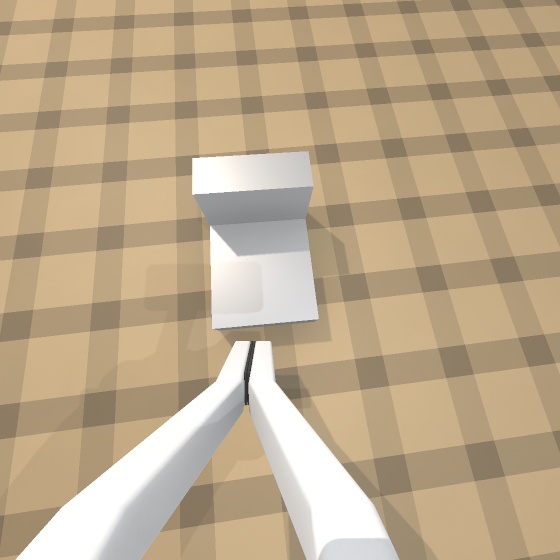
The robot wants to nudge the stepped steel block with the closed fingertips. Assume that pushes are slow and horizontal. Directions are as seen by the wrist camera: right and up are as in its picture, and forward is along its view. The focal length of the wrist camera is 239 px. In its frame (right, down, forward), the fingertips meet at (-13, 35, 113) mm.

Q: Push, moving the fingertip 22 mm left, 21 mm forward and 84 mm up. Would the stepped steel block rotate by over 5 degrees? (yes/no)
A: yes

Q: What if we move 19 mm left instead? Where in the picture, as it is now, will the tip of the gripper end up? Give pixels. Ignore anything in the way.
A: (213, 354)

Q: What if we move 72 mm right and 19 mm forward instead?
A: (387, 343)

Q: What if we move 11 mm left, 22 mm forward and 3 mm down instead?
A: (237, 348)

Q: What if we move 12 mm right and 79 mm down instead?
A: (279, 522)
